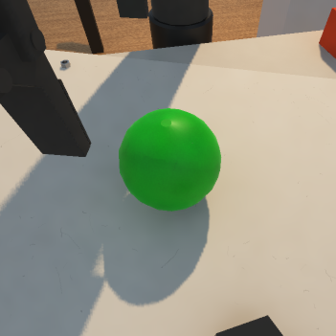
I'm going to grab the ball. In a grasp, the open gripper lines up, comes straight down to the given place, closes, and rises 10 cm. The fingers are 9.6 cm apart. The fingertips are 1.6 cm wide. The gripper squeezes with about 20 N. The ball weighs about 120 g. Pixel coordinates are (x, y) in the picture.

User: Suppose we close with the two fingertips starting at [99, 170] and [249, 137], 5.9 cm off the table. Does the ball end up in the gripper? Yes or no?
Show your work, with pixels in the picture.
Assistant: Way in: clear.
The fingers overlap it by 1.2 cm from their tips.
They meet a corner or a slope.
That's too steep for friction to hold.
Answer: No
